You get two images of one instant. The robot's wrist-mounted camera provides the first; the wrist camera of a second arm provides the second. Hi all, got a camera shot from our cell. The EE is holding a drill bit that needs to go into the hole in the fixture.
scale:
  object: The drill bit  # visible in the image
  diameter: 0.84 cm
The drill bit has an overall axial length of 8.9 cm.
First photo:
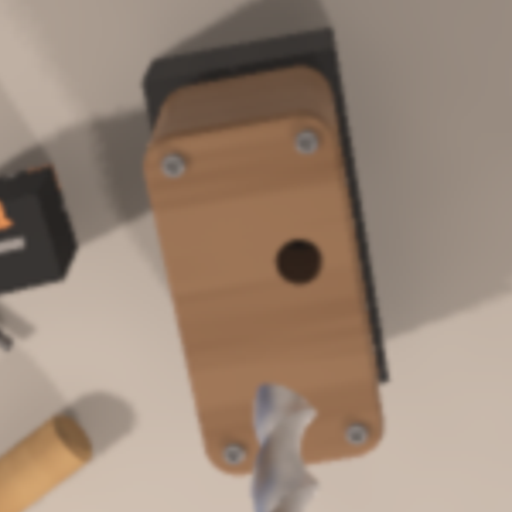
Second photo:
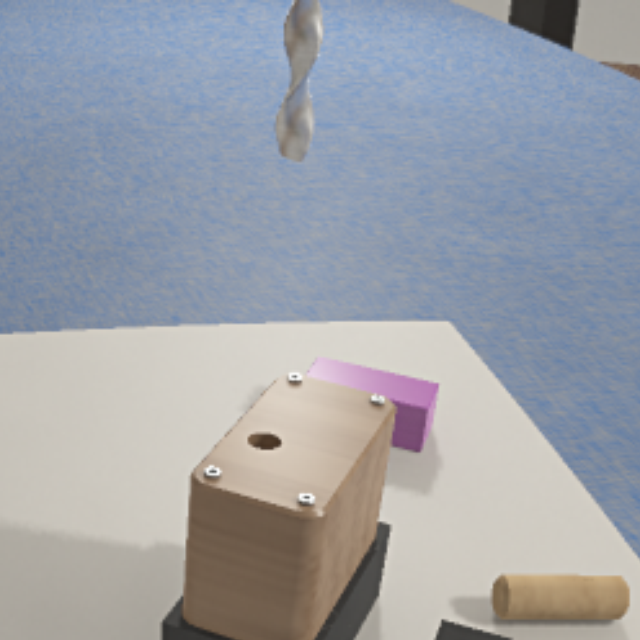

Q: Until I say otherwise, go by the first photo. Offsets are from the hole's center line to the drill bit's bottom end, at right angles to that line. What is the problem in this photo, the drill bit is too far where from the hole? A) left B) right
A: A
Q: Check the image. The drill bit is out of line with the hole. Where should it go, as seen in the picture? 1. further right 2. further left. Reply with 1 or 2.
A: 1
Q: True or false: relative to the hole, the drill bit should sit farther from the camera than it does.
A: True
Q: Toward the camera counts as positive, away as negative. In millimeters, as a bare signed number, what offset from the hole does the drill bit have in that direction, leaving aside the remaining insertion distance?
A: 3.6
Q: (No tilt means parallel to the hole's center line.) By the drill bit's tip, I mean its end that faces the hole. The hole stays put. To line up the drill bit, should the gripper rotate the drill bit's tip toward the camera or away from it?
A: Rotate the tip 2.1° away from the camera.
